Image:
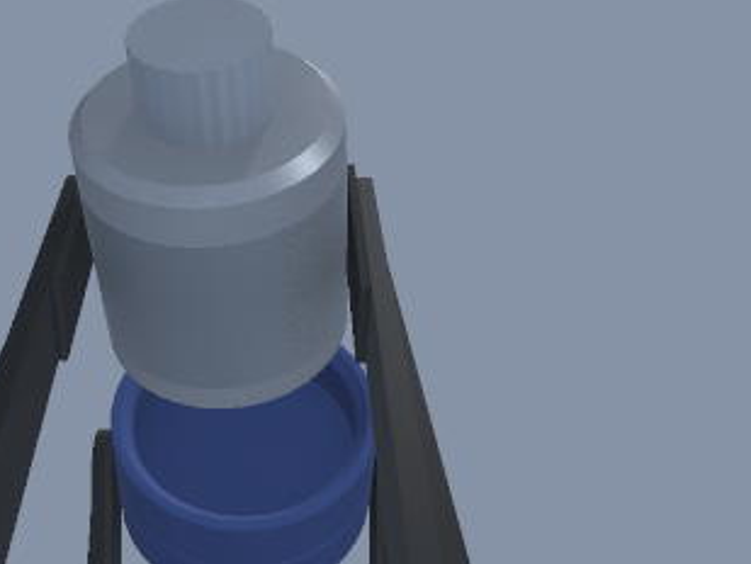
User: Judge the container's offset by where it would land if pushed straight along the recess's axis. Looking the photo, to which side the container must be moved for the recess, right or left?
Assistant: Right
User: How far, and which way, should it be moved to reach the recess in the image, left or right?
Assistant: 2.3 mm right
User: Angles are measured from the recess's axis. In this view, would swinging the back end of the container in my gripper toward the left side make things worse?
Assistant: Yes
